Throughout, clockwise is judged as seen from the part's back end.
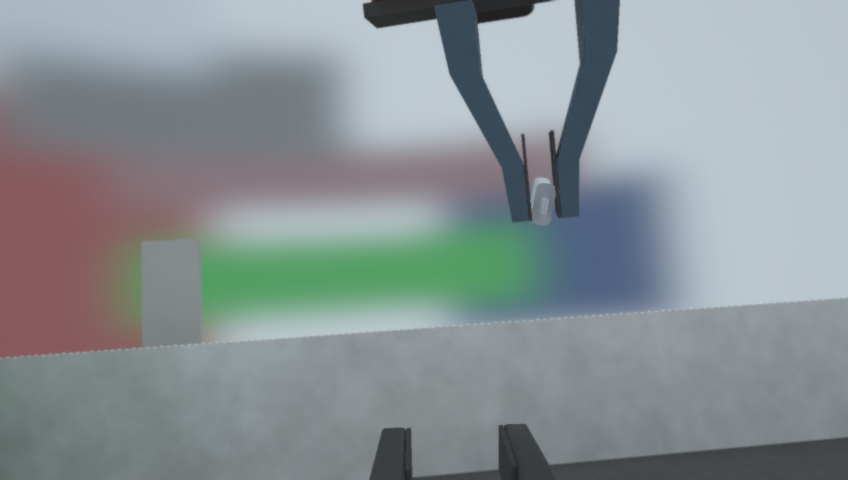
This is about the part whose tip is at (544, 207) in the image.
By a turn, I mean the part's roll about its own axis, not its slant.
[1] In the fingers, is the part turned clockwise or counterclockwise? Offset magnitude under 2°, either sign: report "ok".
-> Counterclockwise
